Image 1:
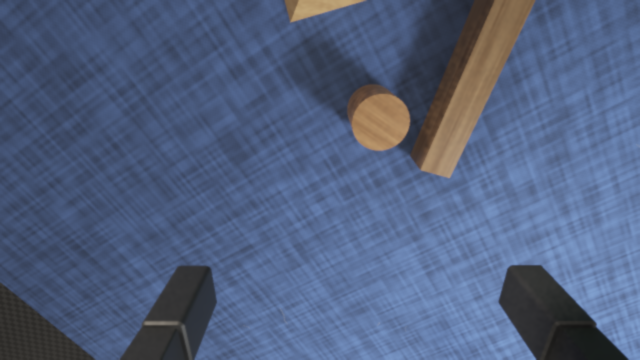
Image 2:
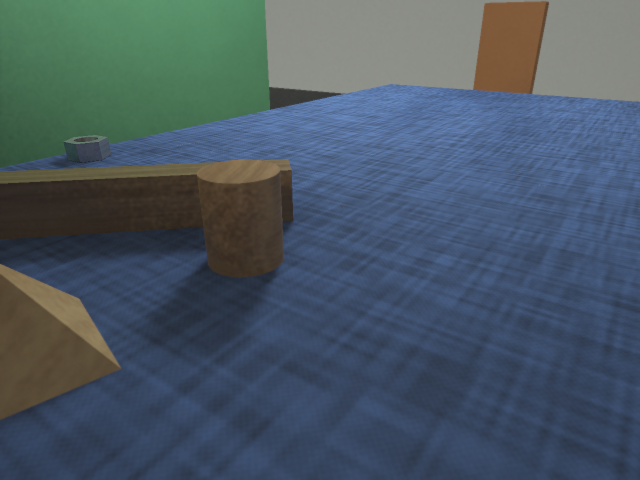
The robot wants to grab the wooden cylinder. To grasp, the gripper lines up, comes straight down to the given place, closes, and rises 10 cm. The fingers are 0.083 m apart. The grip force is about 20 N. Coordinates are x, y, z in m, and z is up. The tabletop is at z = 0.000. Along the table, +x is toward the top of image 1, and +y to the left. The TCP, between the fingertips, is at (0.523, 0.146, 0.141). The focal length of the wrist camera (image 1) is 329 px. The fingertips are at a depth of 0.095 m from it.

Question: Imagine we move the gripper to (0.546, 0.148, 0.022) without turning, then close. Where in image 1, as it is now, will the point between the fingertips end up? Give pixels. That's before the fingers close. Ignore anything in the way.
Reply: (337, 115)

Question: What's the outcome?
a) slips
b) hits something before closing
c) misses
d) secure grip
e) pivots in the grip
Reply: d
